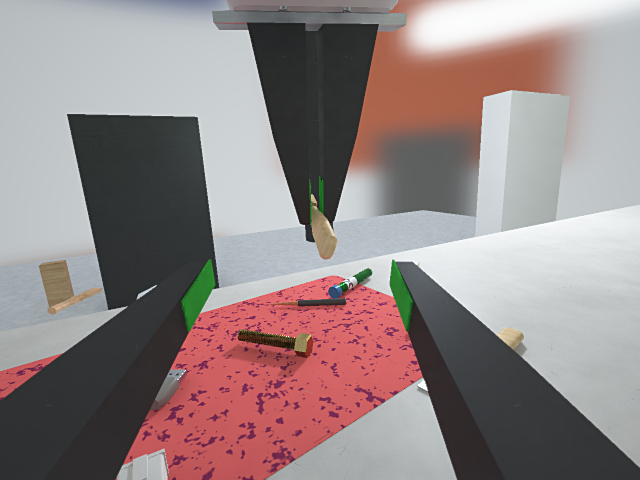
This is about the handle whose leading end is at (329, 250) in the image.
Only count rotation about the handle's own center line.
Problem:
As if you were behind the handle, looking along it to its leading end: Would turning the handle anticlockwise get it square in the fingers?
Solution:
no
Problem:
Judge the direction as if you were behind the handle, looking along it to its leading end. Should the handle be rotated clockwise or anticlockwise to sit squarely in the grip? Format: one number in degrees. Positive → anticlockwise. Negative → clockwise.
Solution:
-19
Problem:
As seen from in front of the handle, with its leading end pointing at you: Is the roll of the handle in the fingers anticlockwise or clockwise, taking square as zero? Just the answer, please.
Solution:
clockwise
